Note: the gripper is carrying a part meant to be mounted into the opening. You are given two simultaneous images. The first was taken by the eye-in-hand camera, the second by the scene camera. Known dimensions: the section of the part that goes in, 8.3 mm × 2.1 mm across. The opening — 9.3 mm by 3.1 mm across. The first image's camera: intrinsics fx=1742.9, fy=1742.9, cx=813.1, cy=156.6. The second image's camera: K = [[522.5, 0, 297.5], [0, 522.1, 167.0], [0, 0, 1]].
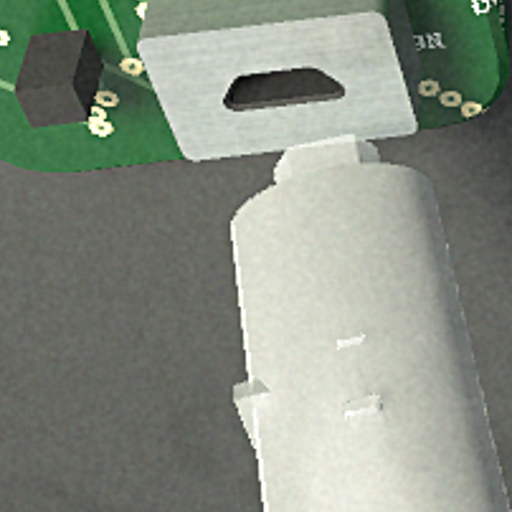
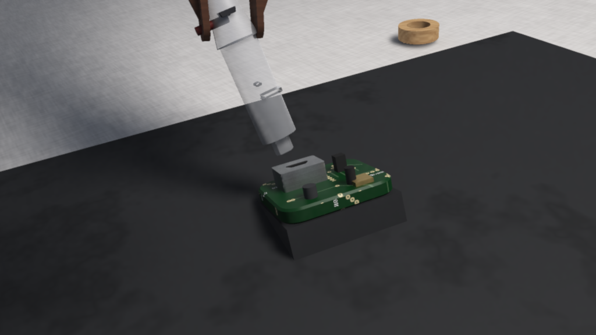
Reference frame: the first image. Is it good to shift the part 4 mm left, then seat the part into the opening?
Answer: Not yet. Tilt the part's rear end 10.7° left and 3.4° to the far side, pivoting on its tip. Roll it 2.3° counterclockwise, as seen from its rear end. Then make that move, and slide it straight in.
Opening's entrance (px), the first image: (281, 88)
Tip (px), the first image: (323, 149)
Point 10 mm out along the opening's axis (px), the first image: (269, 171)
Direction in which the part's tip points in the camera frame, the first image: [-0.31, -0.66, 0.68]
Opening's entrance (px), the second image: (297, 164)
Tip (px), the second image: (285, 151)
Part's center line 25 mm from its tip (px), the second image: (262, 98)
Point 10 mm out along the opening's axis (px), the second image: (292, 142)
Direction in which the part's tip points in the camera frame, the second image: [0.37, 0.87, 0.33]
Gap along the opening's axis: 6 mm
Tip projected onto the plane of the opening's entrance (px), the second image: (288, 166)
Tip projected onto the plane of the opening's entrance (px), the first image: (329, 96)
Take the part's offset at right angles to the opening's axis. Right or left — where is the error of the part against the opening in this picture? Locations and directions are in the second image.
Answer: Left
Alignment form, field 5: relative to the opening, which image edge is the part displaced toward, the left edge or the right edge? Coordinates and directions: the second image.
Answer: Left edge
